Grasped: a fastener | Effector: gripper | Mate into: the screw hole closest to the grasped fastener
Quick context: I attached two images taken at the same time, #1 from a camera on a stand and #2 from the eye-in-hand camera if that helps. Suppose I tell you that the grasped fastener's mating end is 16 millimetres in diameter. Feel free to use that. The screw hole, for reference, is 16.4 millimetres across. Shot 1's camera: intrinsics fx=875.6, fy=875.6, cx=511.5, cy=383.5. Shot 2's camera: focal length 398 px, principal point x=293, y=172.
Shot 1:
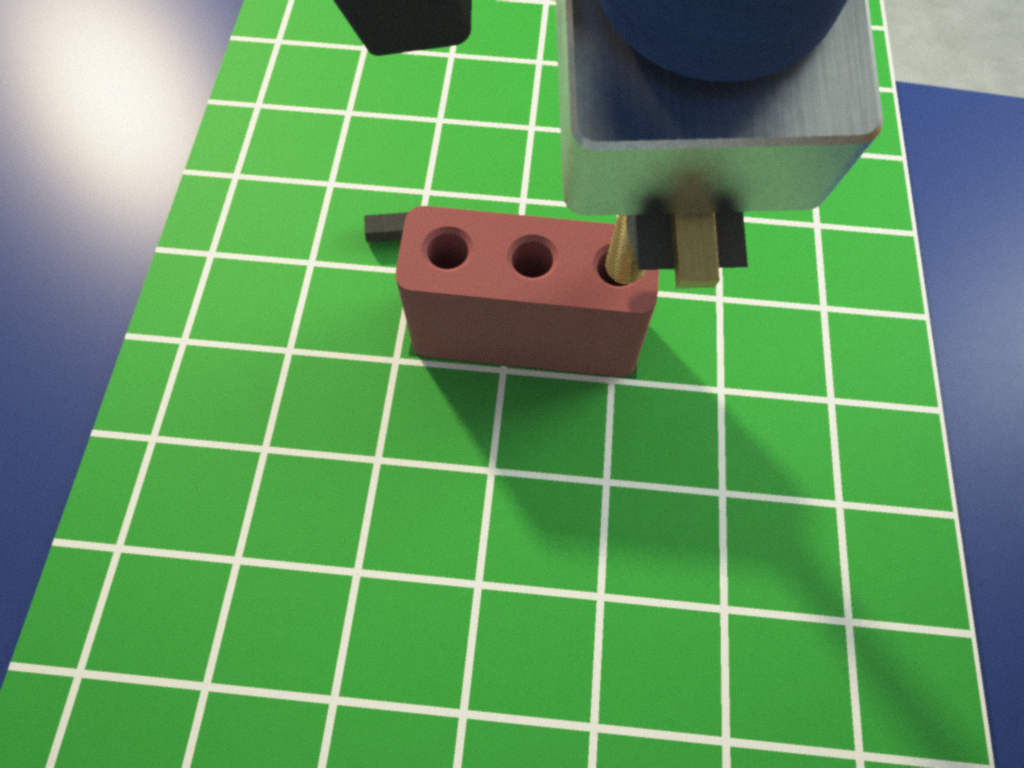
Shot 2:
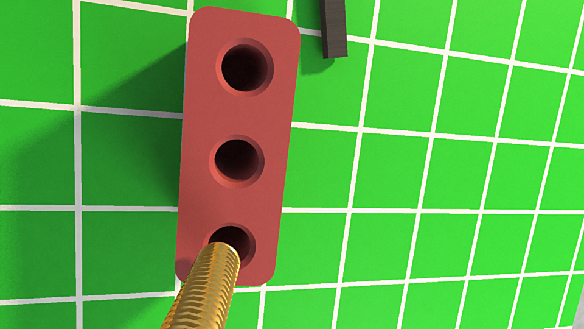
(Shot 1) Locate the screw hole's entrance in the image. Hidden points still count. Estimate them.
x=618, y=265
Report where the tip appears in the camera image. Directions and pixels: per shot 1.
x=625, y=265
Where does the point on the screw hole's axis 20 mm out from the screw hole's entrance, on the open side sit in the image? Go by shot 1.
x=624, y=237
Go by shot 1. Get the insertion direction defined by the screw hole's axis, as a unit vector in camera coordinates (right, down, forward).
[0.00, 0.38, 0.93]
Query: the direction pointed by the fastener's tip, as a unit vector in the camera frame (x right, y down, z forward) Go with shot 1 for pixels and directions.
[0.01, 0.21, 0.98]
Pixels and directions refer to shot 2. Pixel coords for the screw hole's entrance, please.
x=229, y=247
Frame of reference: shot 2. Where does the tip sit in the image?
x=218, y=261
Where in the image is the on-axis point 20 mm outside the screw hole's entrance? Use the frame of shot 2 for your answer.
x=232, y=271
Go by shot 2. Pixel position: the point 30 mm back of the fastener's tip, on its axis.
x=201, y=306
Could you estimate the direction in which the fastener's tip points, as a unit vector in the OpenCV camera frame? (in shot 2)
[-0.02, -0.21, 0.98]
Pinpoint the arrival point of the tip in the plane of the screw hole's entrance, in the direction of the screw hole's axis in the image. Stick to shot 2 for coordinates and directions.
x=218, y=252
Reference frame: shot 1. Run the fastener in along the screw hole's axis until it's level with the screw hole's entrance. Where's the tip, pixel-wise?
x=623, y=275
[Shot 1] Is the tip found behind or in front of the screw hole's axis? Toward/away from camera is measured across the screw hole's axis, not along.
in front
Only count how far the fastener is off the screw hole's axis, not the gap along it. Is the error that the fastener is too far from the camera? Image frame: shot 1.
No
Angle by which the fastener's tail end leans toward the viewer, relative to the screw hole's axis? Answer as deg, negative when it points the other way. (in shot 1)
10
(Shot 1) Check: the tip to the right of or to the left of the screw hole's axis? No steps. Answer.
right
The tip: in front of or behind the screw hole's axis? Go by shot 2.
behind
